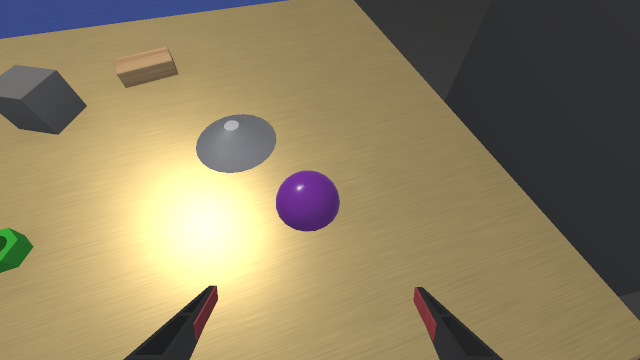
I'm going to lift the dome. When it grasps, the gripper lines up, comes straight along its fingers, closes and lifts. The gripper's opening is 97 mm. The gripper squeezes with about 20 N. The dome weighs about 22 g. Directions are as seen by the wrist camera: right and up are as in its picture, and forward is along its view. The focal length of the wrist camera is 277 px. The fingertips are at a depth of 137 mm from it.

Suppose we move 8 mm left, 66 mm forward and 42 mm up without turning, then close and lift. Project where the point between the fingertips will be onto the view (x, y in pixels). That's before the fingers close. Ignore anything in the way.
[306, 199]

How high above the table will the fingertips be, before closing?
22 mm

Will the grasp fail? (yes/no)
yes
